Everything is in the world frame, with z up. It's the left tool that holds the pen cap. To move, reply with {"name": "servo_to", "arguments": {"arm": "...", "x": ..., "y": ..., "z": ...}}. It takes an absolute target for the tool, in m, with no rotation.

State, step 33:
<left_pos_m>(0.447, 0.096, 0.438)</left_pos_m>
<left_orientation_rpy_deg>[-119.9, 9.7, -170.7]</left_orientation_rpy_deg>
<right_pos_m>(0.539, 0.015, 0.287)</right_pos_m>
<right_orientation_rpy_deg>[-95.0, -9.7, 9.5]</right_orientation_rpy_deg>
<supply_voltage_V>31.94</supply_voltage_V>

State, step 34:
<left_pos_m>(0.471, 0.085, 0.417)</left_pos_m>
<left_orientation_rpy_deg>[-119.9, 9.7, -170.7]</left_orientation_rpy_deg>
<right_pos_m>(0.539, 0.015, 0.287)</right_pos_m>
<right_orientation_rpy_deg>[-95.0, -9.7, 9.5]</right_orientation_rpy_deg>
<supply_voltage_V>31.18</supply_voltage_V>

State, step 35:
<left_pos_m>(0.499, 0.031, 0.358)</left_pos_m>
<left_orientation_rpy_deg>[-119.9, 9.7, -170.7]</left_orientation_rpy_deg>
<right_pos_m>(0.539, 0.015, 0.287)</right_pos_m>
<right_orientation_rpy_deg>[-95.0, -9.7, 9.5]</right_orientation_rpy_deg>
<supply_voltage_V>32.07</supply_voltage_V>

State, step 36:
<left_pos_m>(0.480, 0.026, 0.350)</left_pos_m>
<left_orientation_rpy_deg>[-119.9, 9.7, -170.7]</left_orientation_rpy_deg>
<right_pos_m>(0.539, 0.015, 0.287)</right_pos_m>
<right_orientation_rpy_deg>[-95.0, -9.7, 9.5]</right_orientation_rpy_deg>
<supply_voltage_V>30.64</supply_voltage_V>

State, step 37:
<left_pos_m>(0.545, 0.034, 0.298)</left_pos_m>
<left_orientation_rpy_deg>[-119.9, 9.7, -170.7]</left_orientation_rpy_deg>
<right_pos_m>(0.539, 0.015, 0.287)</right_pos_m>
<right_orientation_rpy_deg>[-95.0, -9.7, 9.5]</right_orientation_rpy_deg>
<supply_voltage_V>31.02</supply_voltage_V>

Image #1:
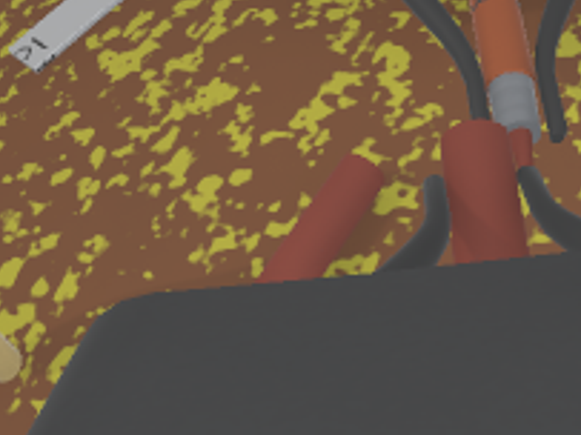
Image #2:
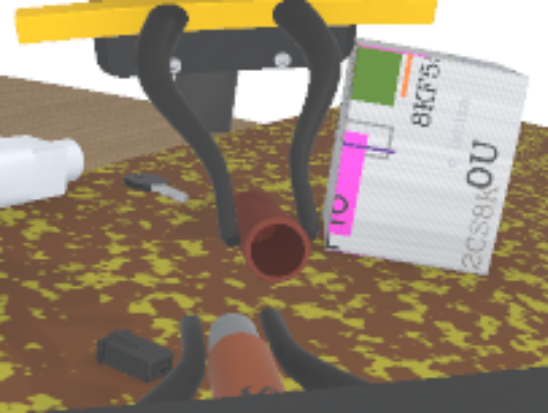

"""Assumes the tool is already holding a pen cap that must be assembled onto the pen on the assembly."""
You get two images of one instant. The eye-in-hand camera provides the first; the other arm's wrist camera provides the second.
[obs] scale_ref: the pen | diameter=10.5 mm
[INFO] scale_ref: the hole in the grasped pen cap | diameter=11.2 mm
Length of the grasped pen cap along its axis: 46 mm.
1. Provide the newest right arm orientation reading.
[-95.0, -9.7, 9.5]
